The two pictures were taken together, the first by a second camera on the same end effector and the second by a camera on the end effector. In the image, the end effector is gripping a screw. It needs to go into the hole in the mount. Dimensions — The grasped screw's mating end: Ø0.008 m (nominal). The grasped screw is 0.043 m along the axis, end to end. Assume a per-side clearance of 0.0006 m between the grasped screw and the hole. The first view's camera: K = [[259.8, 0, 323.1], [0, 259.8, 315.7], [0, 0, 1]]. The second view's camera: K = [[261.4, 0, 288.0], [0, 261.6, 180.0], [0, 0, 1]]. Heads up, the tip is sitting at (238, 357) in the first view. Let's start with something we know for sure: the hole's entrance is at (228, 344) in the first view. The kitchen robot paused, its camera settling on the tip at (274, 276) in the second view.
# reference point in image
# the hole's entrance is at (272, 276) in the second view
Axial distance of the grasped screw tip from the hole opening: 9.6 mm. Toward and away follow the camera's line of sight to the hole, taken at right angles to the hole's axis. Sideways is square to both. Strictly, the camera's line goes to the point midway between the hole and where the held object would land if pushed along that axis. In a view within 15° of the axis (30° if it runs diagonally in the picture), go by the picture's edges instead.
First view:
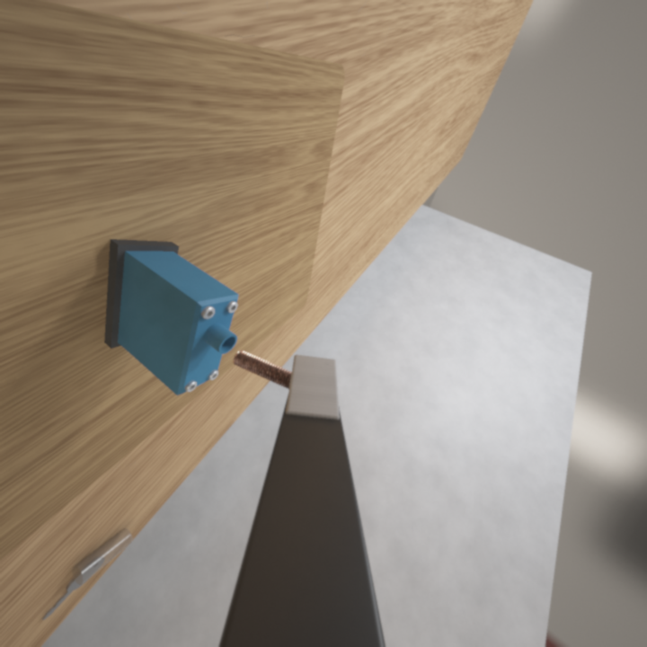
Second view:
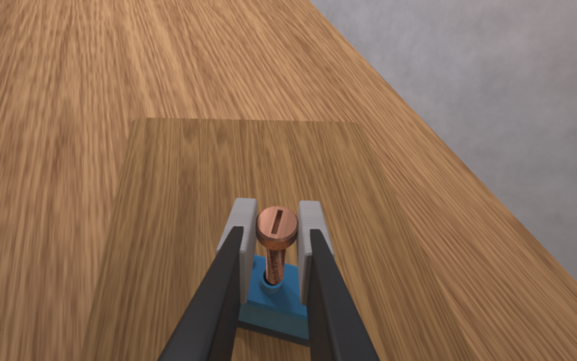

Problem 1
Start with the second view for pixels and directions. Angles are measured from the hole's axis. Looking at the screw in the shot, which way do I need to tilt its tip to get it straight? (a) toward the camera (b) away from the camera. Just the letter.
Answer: b
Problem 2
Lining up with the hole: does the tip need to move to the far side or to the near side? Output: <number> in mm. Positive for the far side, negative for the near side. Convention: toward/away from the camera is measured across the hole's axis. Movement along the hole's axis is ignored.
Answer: 3
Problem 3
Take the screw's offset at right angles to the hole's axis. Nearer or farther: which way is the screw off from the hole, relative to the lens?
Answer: Nearer
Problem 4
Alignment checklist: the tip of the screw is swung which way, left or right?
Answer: right
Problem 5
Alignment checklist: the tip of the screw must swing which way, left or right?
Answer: left
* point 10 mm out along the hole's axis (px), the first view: (242, 354)
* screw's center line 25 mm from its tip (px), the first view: (282, 377)
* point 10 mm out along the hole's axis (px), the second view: (275, 269)
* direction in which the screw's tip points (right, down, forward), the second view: [-0.06, 0.70, 0.71]
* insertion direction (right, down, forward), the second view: [-0.19, 0.58, 0.79]
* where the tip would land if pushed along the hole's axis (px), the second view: (271, 282)
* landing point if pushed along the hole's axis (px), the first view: (224, 346)
